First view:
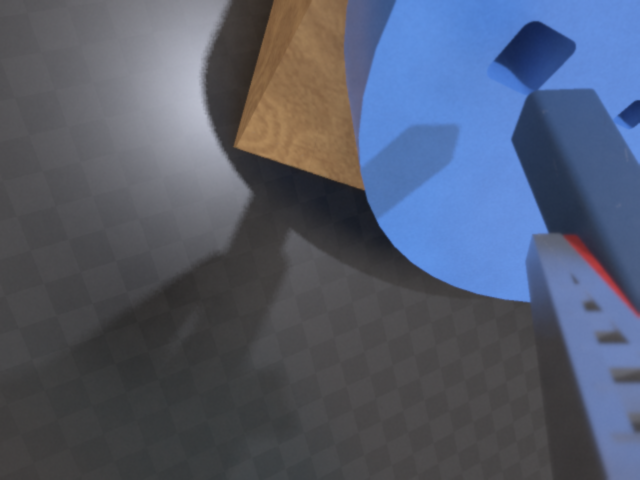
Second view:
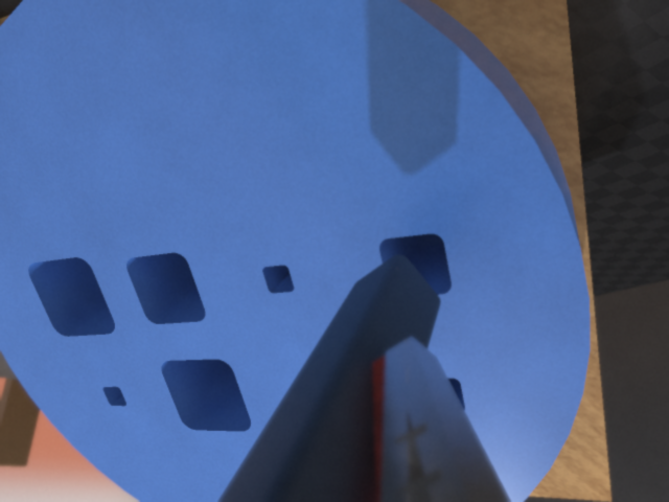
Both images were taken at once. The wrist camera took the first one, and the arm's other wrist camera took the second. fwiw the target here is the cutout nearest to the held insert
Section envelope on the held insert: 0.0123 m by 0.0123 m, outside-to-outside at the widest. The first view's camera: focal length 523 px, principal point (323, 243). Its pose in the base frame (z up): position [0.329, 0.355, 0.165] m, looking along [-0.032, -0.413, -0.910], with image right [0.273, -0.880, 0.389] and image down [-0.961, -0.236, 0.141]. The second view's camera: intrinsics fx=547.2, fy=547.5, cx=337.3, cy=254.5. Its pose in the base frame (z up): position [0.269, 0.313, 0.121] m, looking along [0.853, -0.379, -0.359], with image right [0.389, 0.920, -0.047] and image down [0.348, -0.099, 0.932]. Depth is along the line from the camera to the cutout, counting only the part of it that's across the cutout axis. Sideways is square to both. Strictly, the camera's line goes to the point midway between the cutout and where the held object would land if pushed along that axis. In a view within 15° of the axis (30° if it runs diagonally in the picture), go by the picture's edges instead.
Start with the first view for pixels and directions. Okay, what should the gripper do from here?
Turn the held insert 28° clockwise, as seen from its back end. Move the held insert 1.4 mm to the right and 0.7 mm nearer to the camera. Then guide it straight in.
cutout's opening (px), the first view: (530, 60)
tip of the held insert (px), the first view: (551, 117)
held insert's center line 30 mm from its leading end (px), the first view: (617, 250)
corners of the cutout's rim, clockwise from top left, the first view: (531, 16), (581, 45), (530, 98), (481, 74)
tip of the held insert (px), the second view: (396, 294)
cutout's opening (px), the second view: (415, 266)
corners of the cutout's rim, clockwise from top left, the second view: (377, 239), (442, 232), (453, 293), (390, 298)
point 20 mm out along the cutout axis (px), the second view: (393, 313)
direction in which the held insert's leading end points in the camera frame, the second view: [0.30, -0.38, 0.87]
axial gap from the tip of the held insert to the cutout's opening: 15.8 mm
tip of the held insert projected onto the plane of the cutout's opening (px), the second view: (413, 259)
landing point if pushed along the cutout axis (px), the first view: (525, 66)
